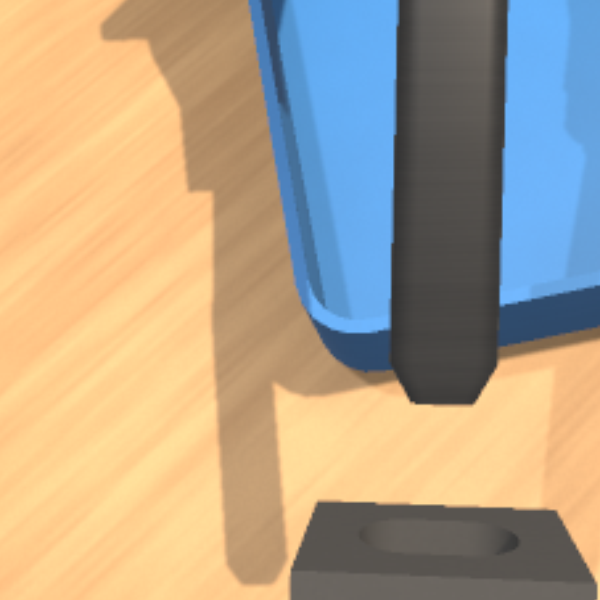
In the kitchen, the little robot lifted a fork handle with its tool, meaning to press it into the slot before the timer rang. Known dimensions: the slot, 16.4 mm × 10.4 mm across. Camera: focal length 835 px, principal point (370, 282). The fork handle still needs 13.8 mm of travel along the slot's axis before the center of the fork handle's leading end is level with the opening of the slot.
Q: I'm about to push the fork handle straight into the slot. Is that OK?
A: Yes. It's lined up and straight, so slide it straight in.
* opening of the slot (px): (438, 536)
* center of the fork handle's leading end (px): (442, 402)
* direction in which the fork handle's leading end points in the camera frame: [-0.02, 1.00, 0.04]
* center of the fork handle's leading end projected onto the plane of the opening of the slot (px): (438, 536)
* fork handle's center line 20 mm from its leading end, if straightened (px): (447, 205)
